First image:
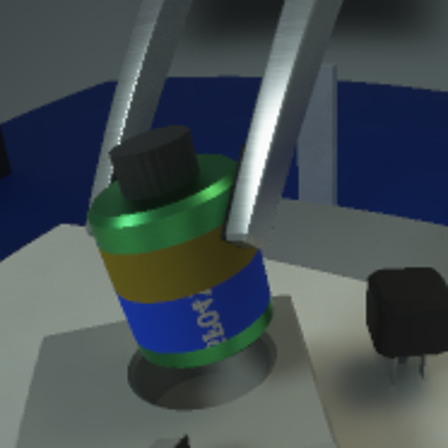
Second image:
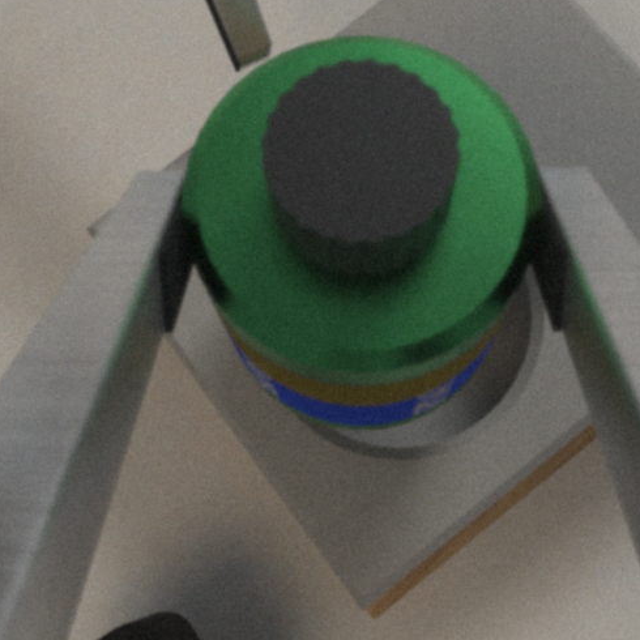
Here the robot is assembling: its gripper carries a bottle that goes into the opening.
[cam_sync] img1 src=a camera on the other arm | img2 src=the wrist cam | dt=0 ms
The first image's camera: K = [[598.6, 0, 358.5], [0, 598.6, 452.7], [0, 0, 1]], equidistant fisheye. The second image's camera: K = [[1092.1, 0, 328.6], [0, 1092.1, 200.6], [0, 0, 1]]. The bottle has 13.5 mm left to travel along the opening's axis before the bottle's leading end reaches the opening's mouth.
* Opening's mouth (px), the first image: x=201, y=359
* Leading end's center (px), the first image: x=206, y=327
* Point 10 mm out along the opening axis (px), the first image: x=196, y=333
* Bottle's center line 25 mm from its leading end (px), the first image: x=183, y=255
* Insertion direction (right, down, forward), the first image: [-0.02, 0.70, 0.72]
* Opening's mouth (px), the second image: x=397, y=311
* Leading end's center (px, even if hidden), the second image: x=361, y=296
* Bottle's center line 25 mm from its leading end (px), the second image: x=361, y=248
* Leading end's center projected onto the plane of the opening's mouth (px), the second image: x=369, y=310
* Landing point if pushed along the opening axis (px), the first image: x=212, y=363

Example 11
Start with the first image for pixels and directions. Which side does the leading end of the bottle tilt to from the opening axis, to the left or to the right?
Right

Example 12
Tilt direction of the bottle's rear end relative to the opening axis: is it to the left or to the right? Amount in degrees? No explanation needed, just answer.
Left, 7°

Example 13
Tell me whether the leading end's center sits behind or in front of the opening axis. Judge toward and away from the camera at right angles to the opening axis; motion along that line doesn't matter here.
In front

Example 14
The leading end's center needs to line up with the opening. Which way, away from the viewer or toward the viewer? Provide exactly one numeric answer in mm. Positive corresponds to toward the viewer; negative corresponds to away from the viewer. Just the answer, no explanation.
-3.2

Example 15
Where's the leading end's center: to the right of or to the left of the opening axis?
Right

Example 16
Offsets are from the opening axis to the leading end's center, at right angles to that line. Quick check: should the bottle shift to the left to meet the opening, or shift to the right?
It should shift to the left.
